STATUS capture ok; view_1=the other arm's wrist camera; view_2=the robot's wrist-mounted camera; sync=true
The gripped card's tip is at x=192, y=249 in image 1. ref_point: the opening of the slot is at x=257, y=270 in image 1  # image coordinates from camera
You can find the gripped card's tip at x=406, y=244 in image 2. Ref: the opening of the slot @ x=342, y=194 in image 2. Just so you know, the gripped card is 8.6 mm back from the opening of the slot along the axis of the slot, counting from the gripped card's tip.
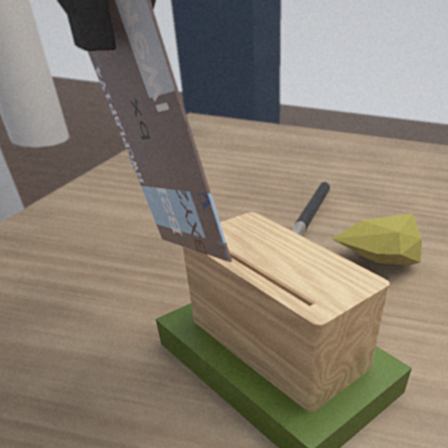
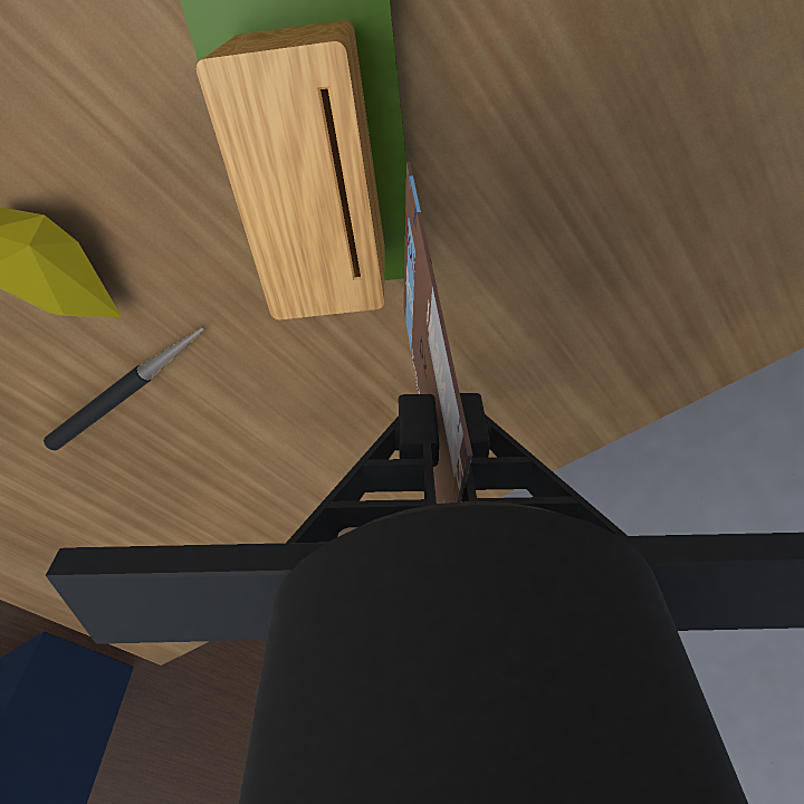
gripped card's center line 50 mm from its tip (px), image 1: x=131, y=79
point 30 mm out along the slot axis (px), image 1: x=255, y=188
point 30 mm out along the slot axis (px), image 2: x=335, y=237
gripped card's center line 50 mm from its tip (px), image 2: x=431, y=379
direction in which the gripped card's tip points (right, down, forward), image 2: [-0.12, -0.83, 0.55]
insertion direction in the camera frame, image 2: [-0.02, -0.65, 0.76]
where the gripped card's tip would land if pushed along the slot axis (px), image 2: x=405, y=232
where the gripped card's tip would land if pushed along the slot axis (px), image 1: x=195, y=271
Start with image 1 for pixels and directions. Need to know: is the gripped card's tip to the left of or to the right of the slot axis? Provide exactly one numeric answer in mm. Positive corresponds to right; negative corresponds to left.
-22.0
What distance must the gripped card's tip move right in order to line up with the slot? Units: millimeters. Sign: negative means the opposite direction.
22.0
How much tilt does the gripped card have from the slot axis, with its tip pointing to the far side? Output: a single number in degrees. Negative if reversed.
-11.4
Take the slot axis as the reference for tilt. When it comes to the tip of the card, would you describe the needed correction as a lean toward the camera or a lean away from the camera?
Away
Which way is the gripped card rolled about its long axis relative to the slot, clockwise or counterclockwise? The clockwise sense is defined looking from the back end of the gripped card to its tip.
clockwise
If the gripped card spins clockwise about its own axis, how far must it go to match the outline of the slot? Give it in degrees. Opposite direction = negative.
-5.9
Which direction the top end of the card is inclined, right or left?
It is inclined to the left.
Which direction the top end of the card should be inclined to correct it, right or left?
It should be inclined to the right.
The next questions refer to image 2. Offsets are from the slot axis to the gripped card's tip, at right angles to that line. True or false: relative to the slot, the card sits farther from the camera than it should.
True
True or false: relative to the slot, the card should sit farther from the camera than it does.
False
